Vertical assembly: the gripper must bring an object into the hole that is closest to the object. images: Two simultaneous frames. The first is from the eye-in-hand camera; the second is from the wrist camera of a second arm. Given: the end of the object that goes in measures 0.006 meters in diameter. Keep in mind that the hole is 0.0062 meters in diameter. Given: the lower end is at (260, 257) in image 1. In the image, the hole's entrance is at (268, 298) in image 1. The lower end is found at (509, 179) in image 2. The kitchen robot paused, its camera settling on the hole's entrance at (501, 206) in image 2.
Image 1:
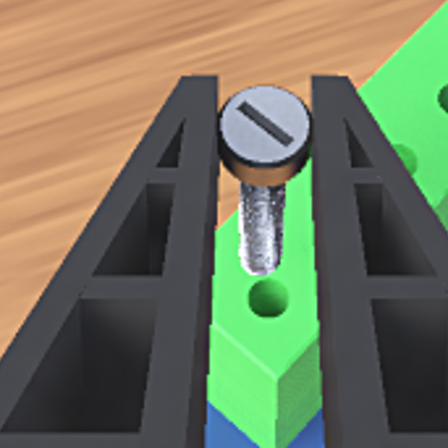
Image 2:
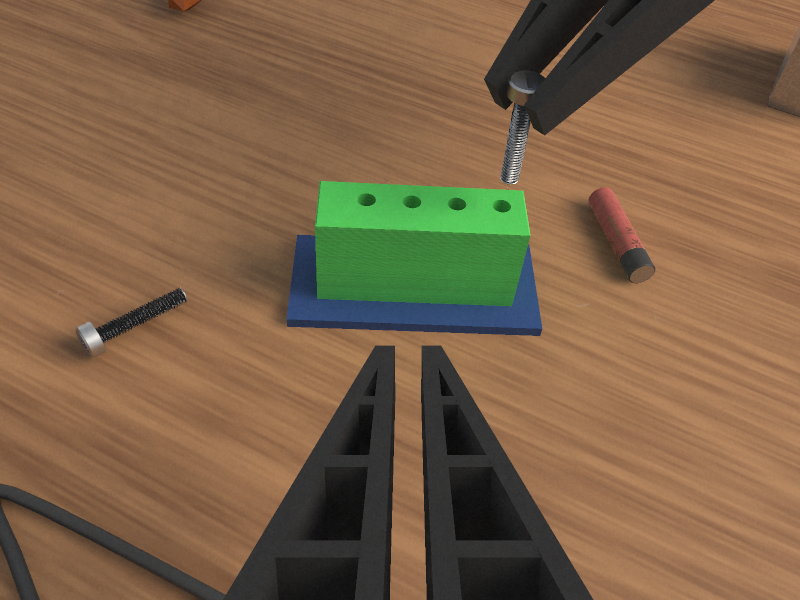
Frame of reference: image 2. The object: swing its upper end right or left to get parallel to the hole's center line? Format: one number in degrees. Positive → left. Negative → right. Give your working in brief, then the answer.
Lower end at (509, 179)
30 mm back along its center line: (525, 98)
If it were straight, that would be at (526, 98)
The difference has a component of 1.6 px left
At about 3.48 px/mm, that's 1.6 / 3.48 = 0.5 mm
Its upper end leans asin(0.5 / 30) = 1° that way, so its lower end points right
=> -1
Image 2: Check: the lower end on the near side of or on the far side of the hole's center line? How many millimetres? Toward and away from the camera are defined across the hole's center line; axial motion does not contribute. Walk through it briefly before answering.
Image 2: lower end at (509, 179), hole at (501, 206)
Image 1: lower end at (260, 257), hole at (268, 298)
Let g be the gap along the axis, d the offset away from image 2's camera, and s the offset to the right in image 2
s ≈ 0.6 mm
In image 2 it looks 8.7 mm out along the axis: 0.76 g + 0.65 d = 8.7
In image 1 it looks 5.5 mm out along the axis: 0.4 g - 0.75 d - 0.53 s = 5.5
Solving: g = 12.4 mm, d = -1.1 mm
=> Near side, 1.1 mm
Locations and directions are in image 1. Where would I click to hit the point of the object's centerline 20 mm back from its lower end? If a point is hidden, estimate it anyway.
(262, 188)
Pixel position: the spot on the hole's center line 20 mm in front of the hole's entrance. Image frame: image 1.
(268, 236)
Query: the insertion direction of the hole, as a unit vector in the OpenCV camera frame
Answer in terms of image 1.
[0.00, 0.58, 0.81]
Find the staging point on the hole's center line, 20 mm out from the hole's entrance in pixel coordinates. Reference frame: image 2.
(511, 158)
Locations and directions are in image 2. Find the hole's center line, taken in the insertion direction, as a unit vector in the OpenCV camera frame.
[-0.07, 0.65, 0.75]
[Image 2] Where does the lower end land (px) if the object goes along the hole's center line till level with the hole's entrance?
(502, 208)
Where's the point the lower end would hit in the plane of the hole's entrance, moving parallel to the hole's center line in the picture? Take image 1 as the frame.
(260, 294)
